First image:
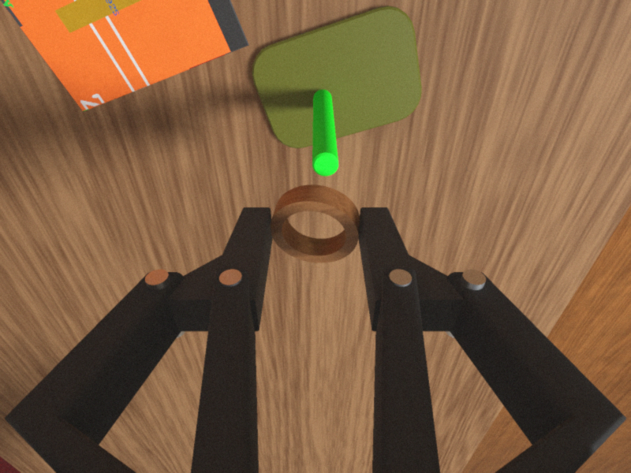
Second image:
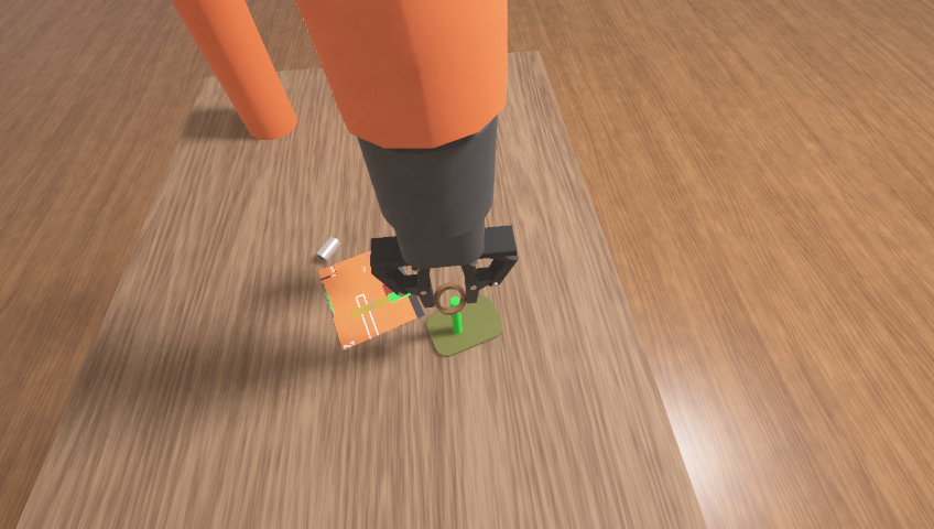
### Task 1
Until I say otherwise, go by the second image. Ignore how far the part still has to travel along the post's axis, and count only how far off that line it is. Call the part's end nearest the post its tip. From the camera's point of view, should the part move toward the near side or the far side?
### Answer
Toward the far side.
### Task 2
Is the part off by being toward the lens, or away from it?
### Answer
Toward the lens, 7 mm.
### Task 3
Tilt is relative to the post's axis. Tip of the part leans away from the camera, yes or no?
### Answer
Yes
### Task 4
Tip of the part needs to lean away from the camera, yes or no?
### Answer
No
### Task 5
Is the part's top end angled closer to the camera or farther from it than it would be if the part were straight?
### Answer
It's angled closer to the camera.
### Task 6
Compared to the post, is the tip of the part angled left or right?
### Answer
Right.
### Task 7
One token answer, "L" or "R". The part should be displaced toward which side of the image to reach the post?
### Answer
R
